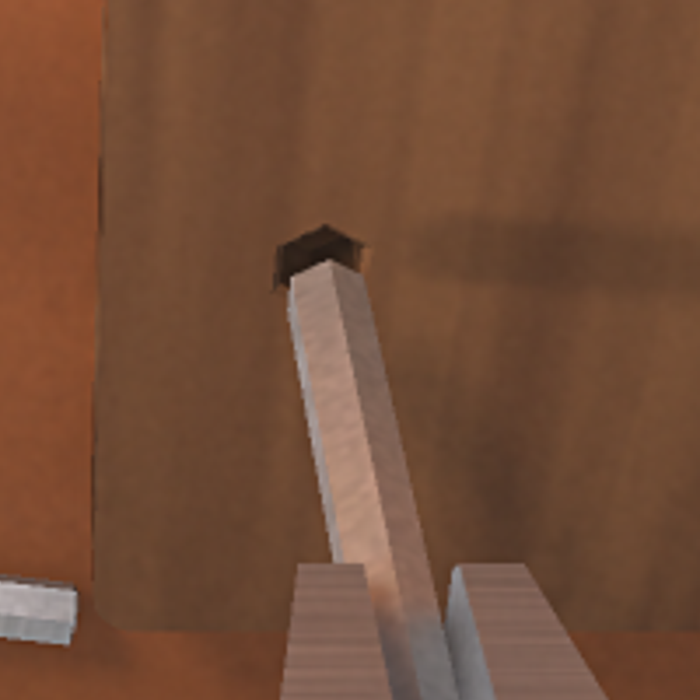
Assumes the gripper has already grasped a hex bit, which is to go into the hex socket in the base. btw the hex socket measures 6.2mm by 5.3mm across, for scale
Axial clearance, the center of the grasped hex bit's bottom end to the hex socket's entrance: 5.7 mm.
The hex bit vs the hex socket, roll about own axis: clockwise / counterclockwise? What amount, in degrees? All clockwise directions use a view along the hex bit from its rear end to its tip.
0°
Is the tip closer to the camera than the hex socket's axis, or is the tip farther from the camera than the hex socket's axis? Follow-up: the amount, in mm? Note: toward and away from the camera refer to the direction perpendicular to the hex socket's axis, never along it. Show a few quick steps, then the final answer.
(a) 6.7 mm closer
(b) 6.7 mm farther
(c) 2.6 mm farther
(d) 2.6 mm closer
Tip at [324, 290], hex socket at [322, 269]
Gap along the axis ≈ 5.7 mm
Pushed straight in, it lands at [316, 238]
Its miss has a component of 31.8 px closer to the camera
Scale that way ≈ 12.22 px/mm
Offset = 31.8 / 12.22 = 2.6 mm
=> d
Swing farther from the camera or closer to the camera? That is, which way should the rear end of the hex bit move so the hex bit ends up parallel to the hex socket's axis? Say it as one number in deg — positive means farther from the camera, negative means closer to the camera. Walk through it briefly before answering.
If it were straight, the hex bit would be seen about 37° from end-on
It's seen about 39° from end-on
Its rear end leans 39 - 37 = 2° farther from the camera, so its tip points closer to the camera
=> -2
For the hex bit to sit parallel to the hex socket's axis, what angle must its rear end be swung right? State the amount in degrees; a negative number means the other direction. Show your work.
Tip at [324, 290]
30 mm back along its center line: [393, 627]
If it were straight, that would be at [376, 619]
The difference has a component of 15.8 px right
At about 18.5 px/mm, that's 15.8 / 18.5 = 0.9 mm
Its rear end leans asin(0.9 / 30) = 2° that way, so its tip points left
=> -2
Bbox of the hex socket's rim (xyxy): [280, 233, 363, 304]
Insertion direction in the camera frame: [0.00, -0.70, 0.71]
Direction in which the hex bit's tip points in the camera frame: [-0.03, -0.72, 0.70]
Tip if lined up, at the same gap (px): [330, 321]
